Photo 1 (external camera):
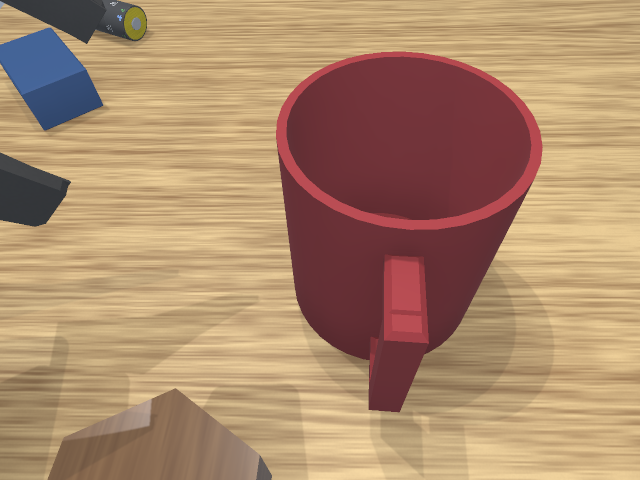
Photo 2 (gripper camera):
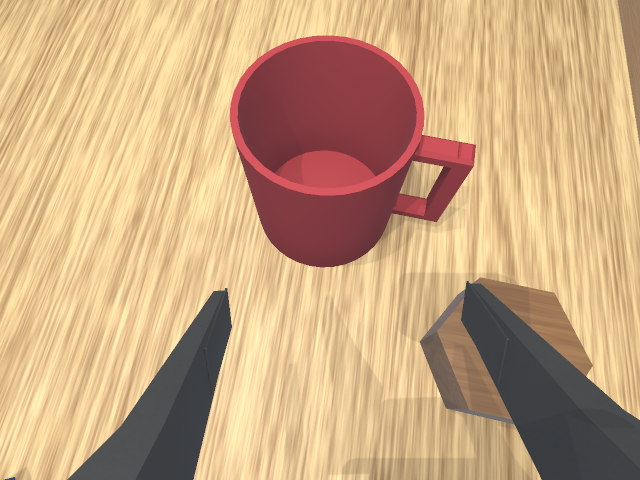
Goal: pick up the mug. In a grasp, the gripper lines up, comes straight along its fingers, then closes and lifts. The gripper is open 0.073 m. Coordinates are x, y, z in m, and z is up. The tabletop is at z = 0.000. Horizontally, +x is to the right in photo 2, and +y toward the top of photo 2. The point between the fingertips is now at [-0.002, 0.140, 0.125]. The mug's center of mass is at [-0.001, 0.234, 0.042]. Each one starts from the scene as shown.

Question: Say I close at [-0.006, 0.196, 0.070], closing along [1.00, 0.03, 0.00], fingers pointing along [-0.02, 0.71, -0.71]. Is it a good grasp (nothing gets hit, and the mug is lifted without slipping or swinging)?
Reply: No

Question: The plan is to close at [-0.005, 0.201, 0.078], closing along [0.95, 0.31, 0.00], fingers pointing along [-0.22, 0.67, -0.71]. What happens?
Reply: A finger hits the mug on the way in.

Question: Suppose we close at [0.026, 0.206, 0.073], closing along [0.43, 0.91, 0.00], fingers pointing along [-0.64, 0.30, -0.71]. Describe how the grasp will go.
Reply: It's held firmly, and lifts cleanly.

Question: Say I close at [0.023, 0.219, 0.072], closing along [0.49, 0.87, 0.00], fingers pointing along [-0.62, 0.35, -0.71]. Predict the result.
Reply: It's held firmly, and lifts cleanly.

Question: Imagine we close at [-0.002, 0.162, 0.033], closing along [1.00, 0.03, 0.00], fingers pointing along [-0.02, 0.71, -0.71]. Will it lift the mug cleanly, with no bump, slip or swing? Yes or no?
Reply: No

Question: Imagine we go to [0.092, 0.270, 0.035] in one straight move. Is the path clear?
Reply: No

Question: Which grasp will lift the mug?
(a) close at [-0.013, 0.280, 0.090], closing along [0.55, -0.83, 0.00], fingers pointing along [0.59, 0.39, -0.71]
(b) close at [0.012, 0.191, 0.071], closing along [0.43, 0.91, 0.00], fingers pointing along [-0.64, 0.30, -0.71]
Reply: (a)

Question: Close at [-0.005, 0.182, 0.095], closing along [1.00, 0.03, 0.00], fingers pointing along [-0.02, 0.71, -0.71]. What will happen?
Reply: The fingers miss it, and close on air.

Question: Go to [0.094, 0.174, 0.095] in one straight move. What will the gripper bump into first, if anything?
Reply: Nothing

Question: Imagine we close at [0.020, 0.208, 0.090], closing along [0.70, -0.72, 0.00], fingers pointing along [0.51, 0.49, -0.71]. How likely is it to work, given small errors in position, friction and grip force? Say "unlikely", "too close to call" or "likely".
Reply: likely
